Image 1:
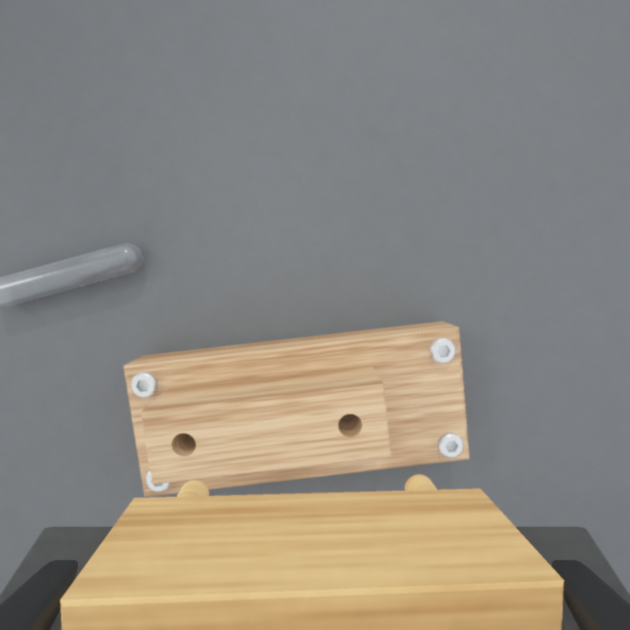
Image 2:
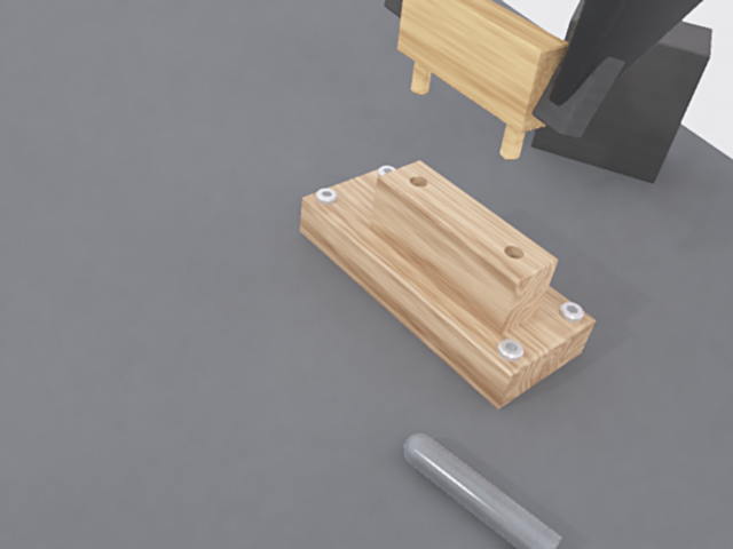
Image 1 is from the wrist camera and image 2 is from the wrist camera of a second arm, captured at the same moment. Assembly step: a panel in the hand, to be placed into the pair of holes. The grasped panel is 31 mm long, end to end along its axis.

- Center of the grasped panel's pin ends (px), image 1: (308, 489)
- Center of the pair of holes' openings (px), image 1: (267, 435)
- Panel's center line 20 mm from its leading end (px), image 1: (314, 564)
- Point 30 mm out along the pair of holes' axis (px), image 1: (250, 505)
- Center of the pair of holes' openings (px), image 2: (464, 215)
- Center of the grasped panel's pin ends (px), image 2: (461, 122)
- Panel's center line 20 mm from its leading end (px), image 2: (474, 51)
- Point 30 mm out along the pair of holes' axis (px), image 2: (488, 122)
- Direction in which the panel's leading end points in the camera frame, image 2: [-0.08, 0.76, 0.65]
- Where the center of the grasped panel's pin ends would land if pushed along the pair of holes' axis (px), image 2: (444, 197)
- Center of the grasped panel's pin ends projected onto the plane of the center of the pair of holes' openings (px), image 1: (307, 434)
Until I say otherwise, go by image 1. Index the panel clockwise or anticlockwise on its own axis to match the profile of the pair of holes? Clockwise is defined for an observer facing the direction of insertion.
Anticlockwise
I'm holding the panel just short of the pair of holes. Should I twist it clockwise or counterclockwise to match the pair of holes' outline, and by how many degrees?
Counterclockwise, 6 degrees.
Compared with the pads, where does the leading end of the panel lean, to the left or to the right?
Left
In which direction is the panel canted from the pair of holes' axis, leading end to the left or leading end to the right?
Left
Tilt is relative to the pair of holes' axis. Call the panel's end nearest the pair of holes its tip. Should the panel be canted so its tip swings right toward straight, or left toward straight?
Right
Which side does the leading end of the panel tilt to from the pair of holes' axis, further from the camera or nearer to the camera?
Further
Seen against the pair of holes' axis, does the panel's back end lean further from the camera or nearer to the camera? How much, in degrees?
2 degrees nearer
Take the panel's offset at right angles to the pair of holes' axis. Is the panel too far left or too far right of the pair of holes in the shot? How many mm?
Right, 9.2 mm
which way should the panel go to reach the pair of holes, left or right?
left
